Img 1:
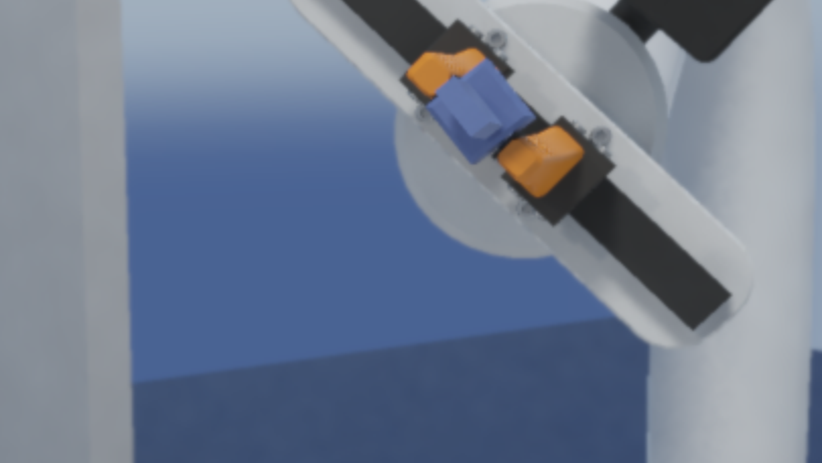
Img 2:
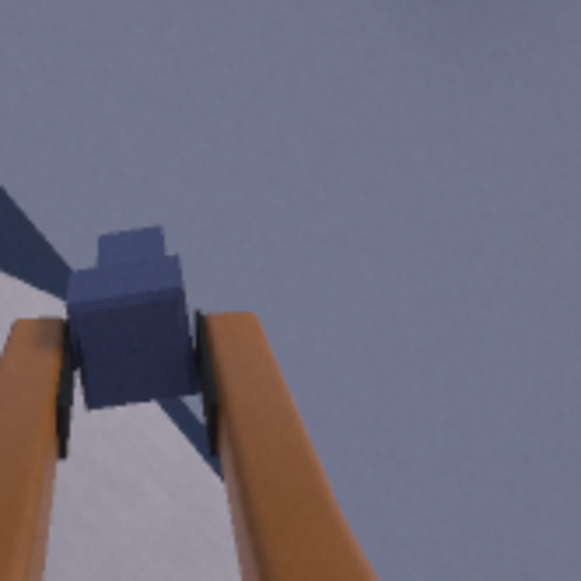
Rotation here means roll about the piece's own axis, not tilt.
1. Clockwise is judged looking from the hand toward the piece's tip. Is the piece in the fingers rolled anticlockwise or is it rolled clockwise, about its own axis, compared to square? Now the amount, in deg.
Anticlockwise, 8°
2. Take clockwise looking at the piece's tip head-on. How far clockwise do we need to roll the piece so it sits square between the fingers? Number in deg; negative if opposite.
-8
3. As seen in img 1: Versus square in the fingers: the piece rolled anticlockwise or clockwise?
Clockwise
